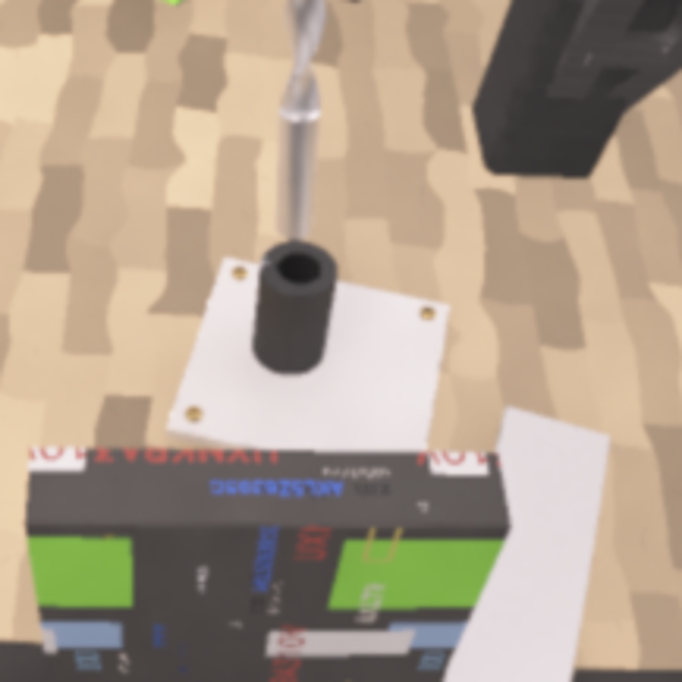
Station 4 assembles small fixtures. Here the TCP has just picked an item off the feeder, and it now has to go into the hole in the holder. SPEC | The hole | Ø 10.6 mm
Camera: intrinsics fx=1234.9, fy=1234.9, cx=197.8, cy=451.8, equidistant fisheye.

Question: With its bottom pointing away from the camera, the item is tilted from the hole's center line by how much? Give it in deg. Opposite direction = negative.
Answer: -6.2
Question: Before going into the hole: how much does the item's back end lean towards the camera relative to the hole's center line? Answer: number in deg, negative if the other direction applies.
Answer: -6.2
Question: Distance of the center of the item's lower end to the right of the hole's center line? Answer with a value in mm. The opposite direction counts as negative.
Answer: -2.3
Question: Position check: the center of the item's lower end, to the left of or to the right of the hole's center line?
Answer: left
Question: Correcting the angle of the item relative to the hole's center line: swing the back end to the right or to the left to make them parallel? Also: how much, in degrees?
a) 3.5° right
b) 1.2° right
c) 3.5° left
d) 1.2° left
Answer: a
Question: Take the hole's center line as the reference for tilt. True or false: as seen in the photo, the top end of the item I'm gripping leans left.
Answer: True
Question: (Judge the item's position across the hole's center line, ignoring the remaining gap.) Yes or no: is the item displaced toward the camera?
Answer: No
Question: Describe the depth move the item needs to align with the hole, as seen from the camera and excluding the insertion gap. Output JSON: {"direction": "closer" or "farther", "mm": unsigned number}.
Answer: {"direction": "closer", "mm": 1.7}
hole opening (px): (299, 267)
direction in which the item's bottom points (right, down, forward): [0.01, 0.67, 0.74]
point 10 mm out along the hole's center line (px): (303, 237)
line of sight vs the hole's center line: 44.8°
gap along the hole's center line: 10.0 mm
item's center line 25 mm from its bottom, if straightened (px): (304, 150)
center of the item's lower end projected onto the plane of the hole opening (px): (290, 260)
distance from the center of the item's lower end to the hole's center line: 2.9 mm
